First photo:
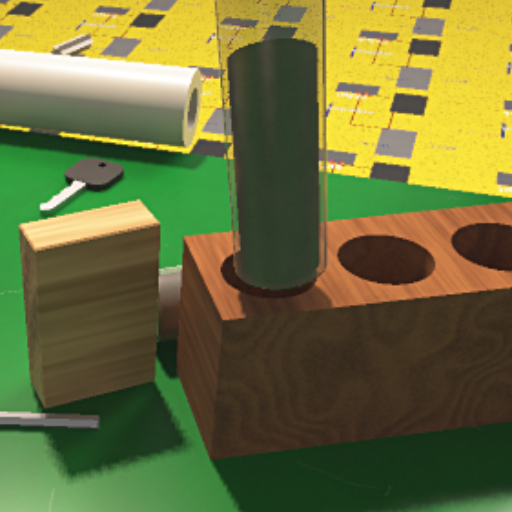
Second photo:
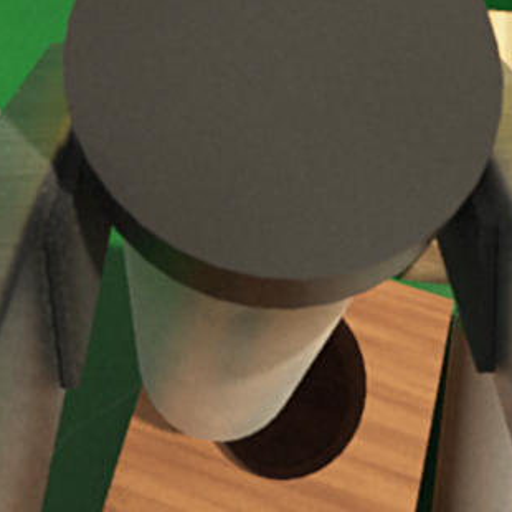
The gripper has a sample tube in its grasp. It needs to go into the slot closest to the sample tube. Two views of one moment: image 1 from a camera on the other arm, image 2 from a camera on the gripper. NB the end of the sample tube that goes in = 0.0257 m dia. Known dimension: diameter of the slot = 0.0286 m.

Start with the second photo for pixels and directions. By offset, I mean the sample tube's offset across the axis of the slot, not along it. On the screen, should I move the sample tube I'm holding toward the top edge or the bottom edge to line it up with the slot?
bottom
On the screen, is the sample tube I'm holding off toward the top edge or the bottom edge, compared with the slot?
top
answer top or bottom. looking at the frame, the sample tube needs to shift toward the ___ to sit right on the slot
bottom
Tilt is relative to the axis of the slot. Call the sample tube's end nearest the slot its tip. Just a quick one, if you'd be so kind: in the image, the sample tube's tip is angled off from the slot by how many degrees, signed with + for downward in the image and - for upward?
+7°
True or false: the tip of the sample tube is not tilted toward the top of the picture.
True
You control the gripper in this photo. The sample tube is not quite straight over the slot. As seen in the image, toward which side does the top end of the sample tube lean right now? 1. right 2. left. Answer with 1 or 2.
1
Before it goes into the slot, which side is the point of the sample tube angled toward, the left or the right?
It's angled toward the left.
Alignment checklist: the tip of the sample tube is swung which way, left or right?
left
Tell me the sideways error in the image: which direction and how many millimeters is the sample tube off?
Left, 9.8 mm
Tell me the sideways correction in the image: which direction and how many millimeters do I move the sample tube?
Right, 9.8 mm
